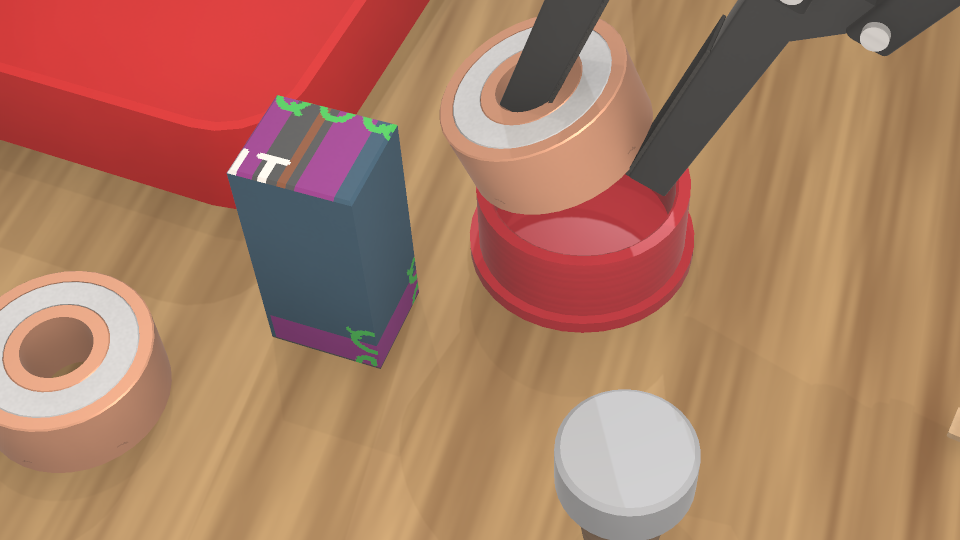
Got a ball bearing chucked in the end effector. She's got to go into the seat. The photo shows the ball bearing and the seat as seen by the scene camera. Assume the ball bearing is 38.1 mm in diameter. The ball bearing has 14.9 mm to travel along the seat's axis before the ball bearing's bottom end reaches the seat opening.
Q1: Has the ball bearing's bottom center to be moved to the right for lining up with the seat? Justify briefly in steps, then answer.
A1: Bottom at (560, 138), seat at (582, 181)
Gap along the axis ≈ 14.9 mm
Pushed straight in, it lands at (560, 188)
Its miss has a component of 22.7 px to the left
Scale that way ≈ 4.87 px/mm
Offset = 22.7 / 4.87 = 4.7 mm
Answer: yes
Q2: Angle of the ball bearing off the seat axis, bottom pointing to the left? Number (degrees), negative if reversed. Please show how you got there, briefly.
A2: Bottom at (560, 138)
10 mm back along its center line: (541, 104)
If it were straight, that would be at (560, 102)
The difference has a component of 18.8 px to the left
At about 5.23 px/mm, that's 18.8 / 5.23 = 3.6 mm
Its rear end leans asin(3.6 / 10) = 21° that way, so its bottom points to the right
Answer: -21
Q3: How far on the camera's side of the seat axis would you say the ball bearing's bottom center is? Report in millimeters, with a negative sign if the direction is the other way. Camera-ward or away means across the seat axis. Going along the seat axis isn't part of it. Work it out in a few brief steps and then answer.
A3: Bottom at (560, 138), seat at (582, 181)
Gap along the axis ≈ 14.9 mm
Pushed straight in, it lands at (560, 188)
Its miss has a component of 7.9 px nearer to the camera
Scale that way ≈ 3.65 px/mm
Offset = 7.9 / 3.65 = 2.2 mm
Answer: 2.2
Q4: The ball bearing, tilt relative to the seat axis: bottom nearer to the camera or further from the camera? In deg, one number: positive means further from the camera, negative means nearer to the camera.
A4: -1
